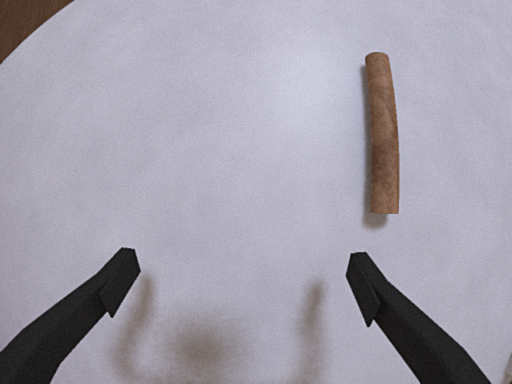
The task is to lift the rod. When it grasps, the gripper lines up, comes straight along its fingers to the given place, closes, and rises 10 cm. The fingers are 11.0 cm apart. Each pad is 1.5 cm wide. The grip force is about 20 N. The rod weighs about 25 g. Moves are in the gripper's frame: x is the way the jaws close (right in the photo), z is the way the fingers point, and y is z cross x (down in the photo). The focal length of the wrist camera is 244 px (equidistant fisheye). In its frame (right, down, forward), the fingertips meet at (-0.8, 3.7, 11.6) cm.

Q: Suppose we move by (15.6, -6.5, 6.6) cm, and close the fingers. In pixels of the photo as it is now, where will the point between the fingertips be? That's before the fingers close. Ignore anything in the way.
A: (441, 134)

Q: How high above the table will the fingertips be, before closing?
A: 1.2 cm

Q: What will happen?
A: A finger hits the rod on the way in.

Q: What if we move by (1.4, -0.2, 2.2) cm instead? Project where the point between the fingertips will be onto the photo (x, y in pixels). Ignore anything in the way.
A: (267, 240)

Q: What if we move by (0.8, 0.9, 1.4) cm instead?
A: (257, 264)

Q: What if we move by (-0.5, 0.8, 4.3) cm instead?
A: (237, 236)

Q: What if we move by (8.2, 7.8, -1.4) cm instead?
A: (363, 359)

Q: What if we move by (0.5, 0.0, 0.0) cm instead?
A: (250, 267)
